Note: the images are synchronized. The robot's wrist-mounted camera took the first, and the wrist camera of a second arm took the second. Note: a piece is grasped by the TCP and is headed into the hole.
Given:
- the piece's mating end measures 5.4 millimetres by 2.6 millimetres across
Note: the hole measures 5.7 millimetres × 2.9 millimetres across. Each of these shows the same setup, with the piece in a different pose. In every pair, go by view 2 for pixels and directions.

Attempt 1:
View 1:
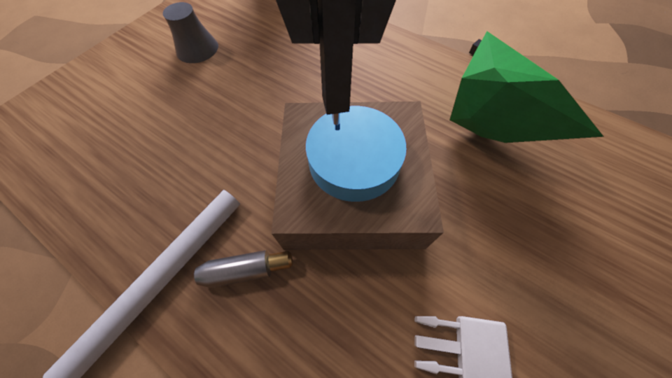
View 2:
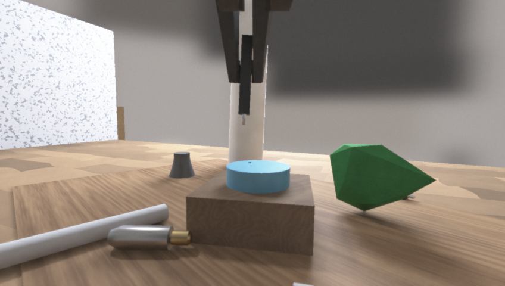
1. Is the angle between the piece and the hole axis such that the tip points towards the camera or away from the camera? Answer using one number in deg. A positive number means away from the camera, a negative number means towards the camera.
-5
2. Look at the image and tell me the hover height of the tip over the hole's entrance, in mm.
35

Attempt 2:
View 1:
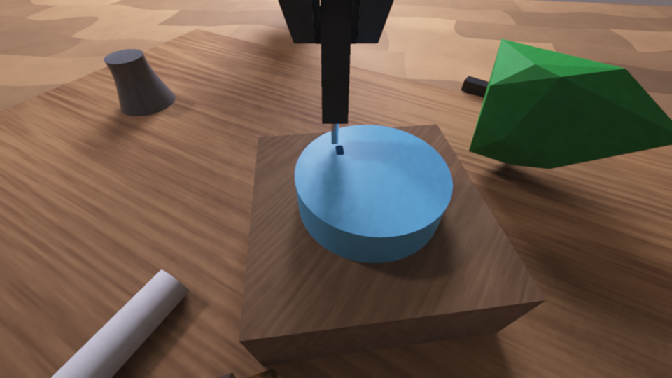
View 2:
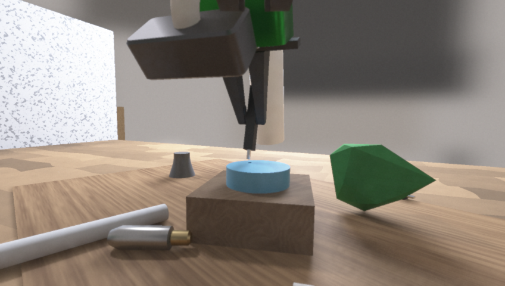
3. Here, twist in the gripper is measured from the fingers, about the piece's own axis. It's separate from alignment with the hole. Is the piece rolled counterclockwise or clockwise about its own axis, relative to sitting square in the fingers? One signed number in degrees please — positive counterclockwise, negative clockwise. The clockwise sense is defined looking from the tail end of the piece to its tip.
0
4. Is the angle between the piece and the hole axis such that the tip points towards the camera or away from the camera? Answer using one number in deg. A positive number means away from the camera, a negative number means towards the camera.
-15
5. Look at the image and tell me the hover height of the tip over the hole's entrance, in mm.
3

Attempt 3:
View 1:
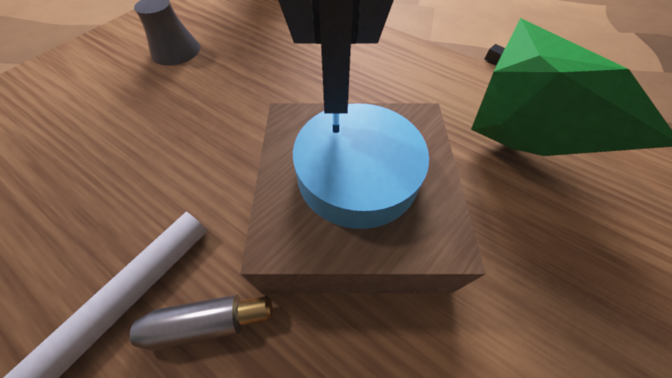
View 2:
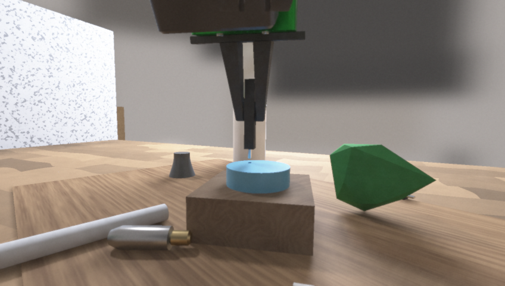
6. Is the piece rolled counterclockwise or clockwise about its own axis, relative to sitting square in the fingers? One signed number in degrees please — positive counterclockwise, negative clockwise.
0
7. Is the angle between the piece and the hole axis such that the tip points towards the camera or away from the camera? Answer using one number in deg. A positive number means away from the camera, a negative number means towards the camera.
0
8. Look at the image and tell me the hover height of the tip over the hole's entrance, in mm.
4

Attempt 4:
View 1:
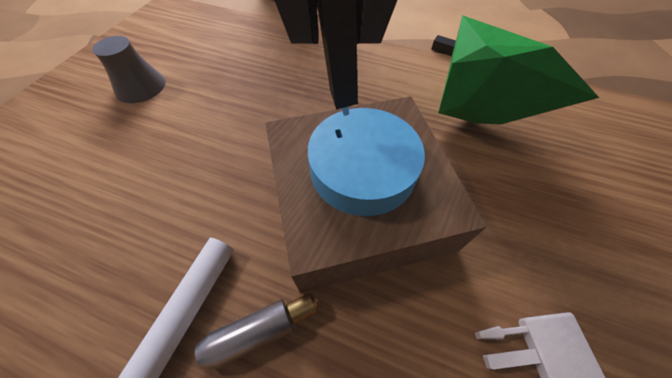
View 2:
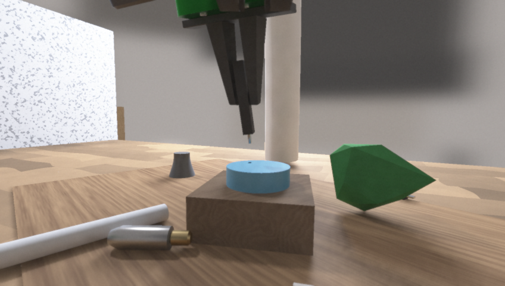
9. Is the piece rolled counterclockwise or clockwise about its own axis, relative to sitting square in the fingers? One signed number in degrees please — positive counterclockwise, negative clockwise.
14
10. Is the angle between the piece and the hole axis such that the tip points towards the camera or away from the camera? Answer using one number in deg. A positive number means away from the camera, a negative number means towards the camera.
6
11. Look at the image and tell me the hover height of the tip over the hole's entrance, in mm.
18
